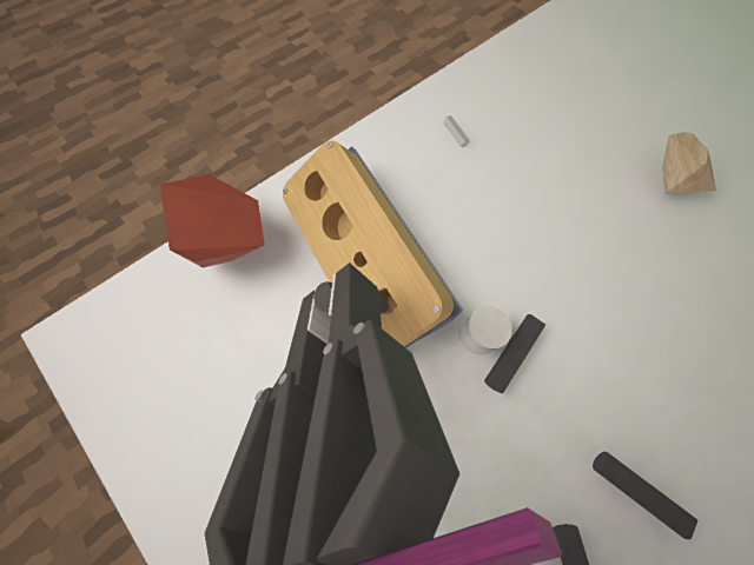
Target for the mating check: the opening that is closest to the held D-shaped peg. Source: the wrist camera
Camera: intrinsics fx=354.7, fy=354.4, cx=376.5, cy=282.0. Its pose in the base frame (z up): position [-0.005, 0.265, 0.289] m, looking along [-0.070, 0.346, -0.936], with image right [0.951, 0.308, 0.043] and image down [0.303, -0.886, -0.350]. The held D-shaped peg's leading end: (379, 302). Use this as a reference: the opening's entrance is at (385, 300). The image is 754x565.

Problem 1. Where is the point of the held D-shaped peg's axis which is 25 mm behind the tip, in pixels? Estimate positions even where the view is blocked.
(360, 300)

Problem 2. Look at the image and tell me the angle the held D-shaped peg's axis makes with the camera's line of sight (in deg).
25.5

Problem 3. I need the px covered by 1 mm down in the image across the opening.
1.6

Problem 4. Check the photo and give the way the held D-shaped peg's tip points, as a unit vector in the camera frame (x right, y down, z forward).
[0.44, 0.10, 0.90]

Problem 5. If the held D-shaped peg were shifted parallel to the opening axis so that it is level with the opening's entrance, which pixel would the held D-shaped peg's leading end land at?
(385, 302)

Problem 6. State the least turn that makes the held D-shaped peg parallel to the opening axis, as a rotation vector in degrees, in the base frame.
[4, -1, 1]

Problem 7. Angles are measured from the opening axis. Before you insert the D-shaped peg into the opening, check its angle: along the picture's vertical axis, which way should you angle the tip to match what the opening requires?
Up

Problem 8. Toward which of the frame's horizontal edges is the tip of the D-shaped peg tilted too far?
Toward the bottom edge

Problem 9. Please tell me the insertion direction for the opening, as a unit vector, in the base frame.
[0.39, 0.42, -0.82]

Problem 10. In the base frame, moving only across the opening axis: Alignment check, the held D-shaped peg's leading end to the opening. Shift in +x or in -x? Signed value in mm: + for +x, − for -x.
-0.1

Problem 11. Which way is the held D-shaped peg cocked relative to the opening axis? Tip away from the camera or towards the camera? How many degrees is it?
1.8° away

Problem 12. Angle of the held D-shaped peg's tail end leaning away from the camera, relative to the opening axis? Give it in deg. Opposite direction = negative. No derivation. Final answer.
-1.8
